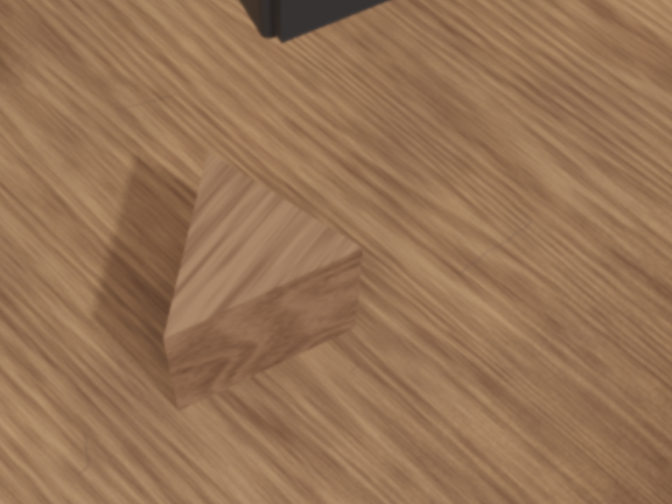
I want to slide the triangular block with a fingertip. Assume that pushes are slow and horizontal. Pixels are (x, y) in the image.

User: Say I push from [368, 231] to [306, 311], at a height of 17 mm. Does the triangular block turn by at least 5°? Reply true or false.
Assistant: true
